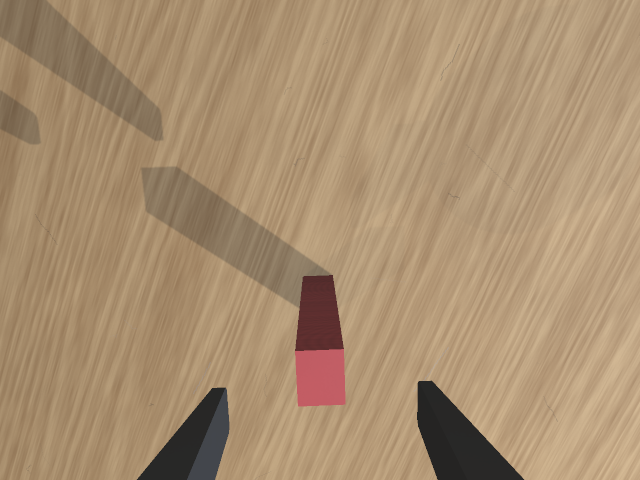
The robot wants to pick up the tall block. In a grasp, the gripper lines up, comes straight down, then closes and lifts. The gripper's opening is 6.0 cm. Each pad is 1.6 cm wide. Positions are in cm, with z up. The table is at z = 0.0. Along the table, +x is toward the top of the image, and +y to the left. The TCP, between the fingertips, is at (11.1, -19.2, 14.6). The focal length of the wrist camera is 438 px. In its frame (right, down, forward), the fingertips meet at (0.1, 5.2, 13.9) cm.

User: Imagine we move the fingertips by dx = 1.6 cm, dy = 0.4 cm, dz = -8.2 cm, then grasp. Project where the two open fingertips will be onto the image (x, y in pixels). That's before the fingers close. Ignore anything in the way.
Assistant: (251, 285) and (372, 281)

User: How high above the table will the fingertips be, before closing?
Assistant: 6.4 cm

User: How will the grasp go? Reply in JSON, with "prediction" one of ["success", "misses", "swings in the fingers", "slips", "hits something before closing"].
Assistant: {"prediction": "misses"}
